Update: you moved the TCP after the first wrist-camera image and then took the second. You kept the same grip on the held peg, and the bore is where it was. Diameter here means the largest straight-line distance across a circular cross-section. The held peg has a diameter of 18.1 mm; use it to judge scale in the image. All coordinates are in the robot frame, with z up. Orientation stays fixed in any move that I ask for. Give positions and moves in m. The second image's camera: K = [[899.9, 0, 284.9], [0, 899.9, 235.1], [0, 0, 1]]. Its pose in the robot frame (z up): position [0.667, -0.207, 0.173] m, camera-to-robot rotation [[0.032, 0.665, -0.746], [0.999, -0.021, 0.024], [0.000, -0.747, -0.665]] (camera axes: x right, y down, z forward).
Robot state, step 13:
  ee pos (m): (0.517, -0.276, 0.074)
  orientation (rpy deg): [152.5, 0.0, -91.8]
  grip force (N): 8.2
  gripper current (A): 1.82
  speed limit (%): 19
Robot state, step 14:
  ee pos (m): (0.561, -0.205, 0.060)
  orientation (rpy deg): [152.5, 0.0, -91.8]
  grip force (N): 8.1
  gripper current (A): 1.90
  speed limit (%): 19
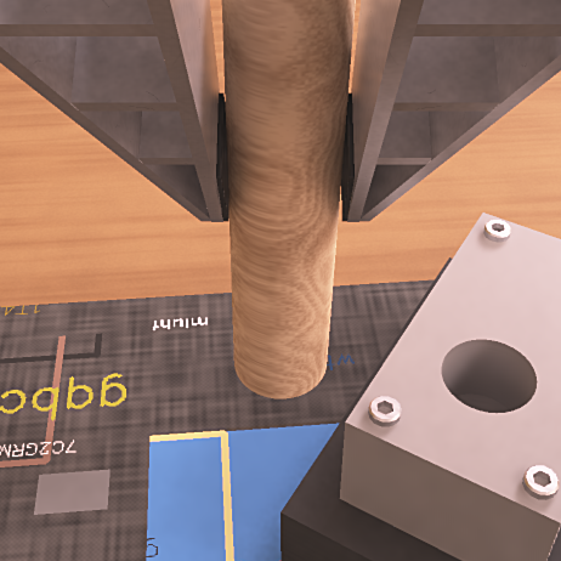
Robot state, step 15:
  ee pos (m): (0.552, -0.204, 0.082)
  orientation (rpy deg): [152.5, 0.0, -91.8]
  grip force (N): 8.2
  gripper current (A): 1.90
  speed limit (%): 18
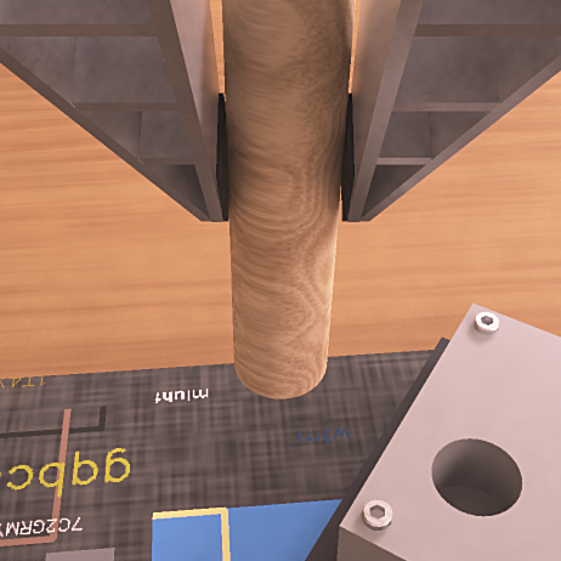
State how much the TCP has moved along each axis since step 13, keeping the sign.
(0.035, 0.072, 0.008)
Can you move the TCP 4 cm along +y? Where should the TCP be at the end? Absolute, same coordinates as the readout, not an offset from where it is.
(0.552, -0.164, 0.082)
